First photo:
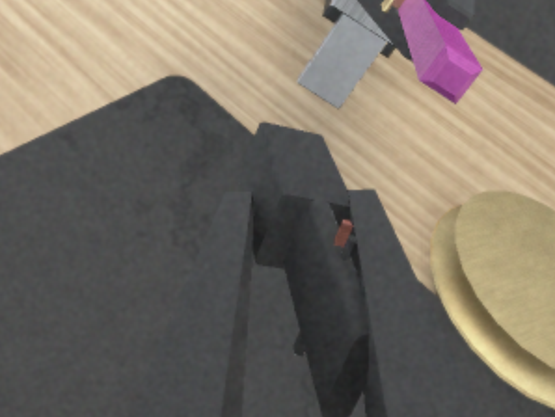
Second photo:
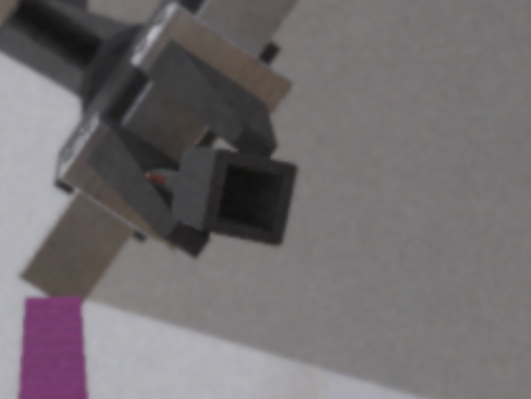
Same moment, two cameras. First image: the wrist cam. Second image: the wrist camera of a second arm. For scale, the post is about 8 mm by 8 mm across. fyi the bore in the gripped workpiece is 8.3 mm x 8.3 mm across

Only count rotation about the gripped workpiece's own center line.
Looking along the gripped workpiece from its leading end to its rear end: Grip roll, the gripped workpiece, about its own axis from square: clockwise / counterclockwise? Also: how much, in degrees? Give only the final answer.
Counterclockwise, 21.5 degrees
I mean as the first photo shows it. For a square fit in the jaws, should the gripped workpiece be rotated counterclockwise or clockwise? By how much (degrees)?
Counterclockwise, 21.5 degrees
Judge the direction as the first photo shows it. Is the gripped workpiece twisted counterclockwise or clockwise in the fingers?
Clockwise
